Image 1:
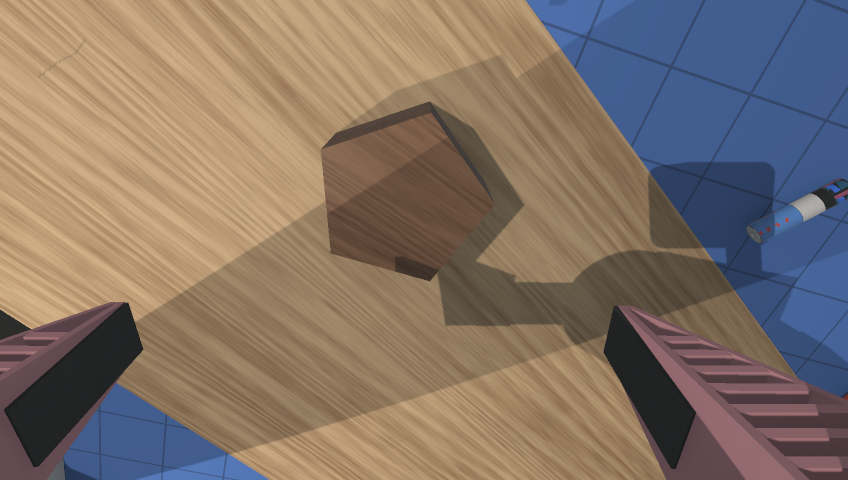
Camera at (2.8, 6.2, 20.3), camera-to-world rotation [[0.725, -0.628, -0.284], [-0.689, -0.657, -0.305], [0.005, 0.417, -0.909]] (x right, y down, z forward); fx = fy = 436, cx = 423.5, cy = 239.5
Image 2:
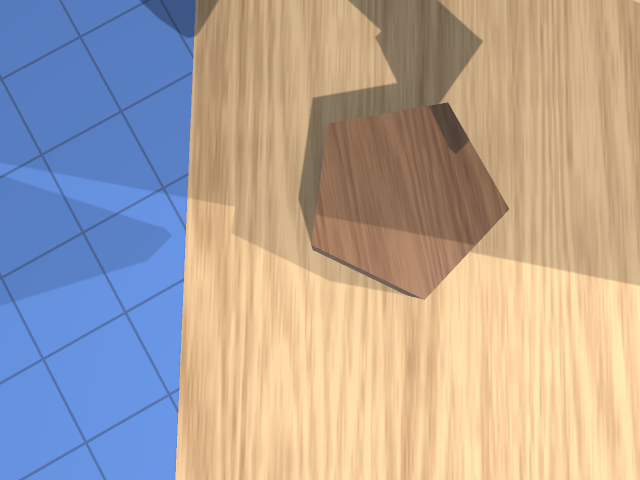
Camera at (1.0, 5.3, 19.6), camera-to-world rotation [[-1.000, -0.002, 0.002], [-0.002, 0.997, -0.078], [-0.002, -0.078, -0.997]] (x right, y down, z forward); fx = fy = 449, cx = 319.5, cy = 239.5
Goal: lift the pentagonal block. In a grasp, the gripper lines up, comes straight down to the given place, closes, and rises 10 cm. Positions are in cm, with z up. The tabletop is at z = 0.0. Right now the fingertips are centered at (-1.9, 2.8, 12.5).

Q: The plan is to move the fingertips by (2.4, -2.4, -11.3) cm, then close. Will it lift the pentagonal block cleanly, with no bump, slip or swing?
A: No

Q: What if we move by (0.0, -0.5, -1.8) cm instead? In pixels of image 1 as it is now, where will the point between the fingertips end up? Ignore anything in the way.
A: (394, 298)

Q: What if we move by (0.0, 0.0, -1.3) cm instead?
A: (378, 296)

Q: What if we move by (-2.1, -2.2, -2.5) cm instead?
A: (386, 360)

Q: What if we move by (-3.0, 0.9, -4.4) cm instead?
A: (302, 281)

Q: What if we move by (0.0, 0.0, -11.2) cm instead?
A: (398, 179)

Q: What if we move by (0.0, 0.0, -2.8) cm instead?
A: (383, 267)
